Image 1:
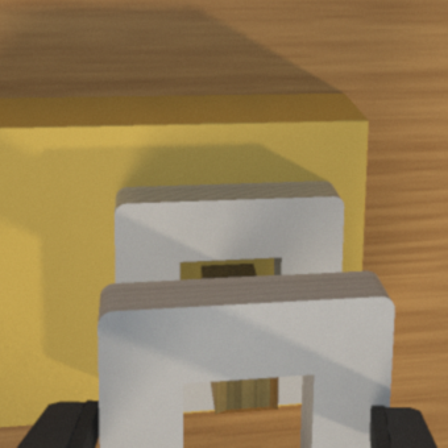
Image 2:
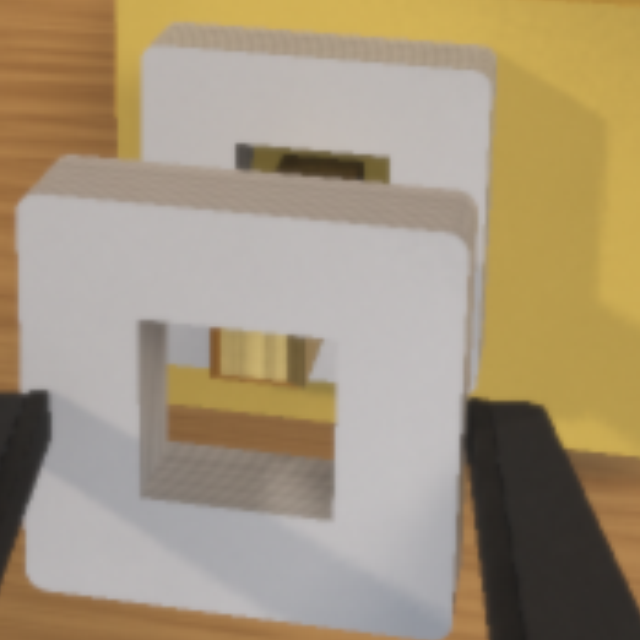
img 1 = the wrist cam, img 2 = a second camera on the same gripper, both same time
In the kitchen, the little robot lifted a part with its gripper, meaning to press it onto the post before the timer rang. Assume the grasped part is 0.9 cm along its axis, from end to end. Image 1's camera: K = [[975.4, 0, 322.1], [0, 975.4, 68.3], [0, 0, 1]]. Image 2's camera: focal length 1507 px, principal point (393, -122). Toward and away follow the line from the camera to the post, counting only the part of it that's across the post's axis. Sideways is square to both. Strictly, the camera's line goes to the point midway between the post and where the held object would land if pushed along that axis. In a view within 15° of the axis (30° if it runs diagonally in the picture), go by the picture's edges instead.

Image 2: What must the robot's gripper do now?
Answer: It's lined up and straight, so guide it straight on.
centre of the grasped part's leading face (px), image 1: (241, 403)
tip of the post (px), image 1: (248, 388)
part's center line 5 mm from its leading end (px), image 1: (245, 422)
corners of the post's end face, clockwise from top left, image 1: (227, 370), (270, 367), (269, 406), (226, 409)
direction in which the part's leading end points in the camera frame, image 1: [-0.19, -0.21, 0.96]
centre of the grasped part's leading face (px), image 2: (259, 367)
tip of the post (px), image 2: (253, 347)
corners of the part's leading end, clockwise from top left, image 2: (53, 151), (479, 190), (461, 577), (60, 527)
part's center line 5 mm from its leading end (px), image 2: (246, 396)
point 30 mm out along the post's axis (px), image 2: (161, 549)
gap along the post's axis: 3.6 mm
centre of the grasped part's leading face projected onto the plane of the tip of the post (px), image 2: (268, 347)
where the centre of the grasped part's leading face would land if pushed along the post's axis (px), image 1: (238, 390)
